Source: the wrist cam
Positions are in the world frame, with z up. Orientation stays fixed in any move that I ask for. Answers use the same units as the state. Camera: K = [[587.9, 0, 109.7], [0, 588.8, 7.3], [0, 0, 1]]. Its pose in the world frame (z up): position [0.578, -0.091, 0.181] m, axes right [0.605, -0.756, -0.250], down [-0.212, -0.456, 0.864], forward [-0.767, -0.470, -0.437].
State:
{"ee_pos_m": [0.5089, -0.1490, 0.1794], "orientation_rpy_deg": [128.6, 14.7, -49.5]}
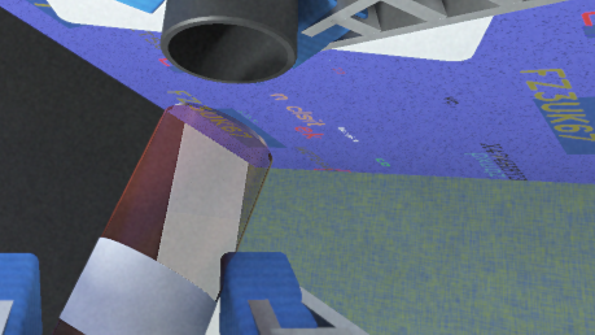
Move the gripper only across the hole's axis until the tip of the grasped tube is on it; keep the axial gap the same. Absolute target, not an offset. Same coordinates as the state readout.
[0.5094, -0.1486, 0.1793]

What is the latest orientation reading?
[128.6, 14.7, -49.5]

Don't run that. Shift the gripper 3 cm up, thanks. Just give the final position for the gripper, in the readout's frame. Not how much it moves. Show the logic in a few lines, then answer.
Now at [0.5089, -0.1490, 0.1794]
Move by [0.0000, 0.0000, 0.0300]
x: 0.5089 + 0.0000 = 0.5089
y: -0.1490 + 0.0000 = -0.1490
z: 0.1794 + 0.0300 = 0.2094
So: [0.5089, -0.1490, 0.2094]
